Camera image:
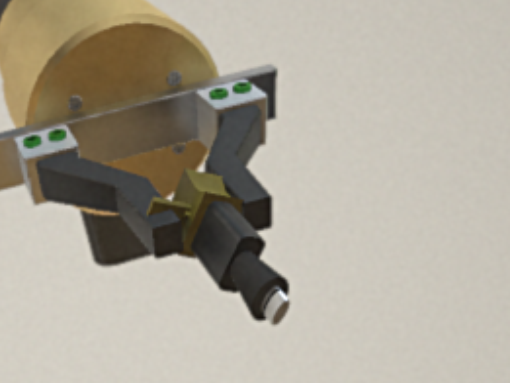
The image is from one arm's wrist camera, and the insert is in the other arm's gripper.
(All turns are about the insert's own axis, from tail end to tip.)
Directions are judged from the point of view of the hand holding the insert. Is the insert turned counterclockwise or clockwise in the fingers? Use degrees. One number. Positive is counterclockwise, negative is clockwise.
27
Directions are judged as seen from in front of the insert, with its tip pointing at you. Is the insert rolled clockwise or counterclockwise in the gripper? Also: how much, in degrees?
clockwise, 27°
